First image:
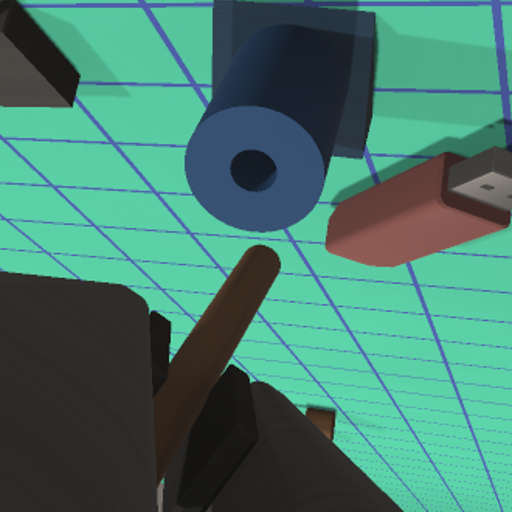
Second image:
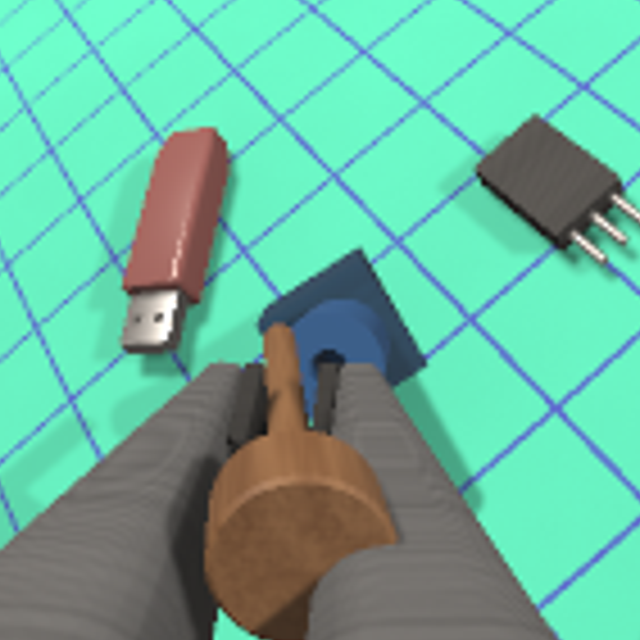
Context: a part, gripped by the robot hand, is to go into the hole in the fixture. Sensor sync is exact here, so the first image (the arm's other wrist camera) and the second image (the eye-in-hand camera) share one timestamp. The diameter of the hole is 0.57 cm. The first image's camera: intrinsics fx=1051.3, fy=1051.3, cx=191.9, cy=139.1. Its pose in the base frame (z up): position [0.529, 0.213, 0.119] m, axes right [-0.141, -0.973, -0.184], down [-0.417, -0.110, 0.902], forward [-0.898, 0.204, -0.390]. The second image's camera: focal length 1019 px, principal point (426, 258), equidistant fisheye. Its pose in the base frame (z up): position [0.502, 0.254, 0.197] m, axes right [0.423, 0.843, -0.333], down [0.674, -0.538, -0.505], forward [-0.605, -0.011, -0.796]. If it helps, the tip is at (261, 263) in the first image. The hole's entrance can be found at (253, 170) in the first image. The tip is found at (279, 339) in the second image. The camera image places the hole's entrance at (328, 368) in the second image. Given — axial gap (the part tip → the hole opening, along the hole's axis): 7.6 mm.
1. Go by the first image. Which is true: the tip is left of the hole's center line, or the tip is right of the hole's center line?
Right
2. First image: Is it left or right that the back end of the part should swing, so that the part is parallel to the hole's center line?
Right
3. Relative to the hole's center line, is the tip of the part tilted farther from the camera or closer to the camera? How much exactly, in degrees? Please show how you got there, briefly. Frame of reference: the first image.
Tip at (261, 263)
30 mm back along its center line: (186, 383)
If it were straight, that would be at (203, 442)
The difference has a component of 44.3 px closer to the camera
At about 8.47 px/mm, that's 44.3 / 8.47 = 5.2 mm
Its back end leans asin(5.2 / 30) = 10° that way, so its tip points farther from the camera
Final answer: Farther, 10 deg
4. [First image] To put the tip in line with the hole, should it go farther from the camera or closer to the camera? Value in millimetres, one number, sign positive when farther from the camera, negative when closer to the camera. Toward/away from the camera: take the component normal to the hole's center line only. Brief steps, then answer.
Tip at (261, 263), hole at (253, 170)
Gap along the axis ≈ 7.6 mm
Pushed straight in, it lands at (272, 229)
Its miss has a component of 48.8 px farther from the camera
Scale that way ≈ 7.17 px/mm
Offset = 48.8 / 7.17 = 6.8 mm
Final answer: -6.8
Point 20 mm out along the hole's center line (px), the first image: (217, 261)
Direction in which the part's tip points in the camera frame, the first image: [0.28, -0.24, 0.93]
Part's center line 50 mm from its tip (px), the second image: (292, 468)
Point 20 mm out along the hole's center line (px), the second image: (315, 389)
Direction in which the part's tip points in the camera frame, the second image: [-0.16, -0.17, 0.97]
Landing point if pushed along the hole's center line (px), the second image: (286, 334)
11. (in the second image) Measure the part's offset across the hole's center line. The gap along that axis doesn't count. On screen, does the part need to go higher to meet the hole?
No
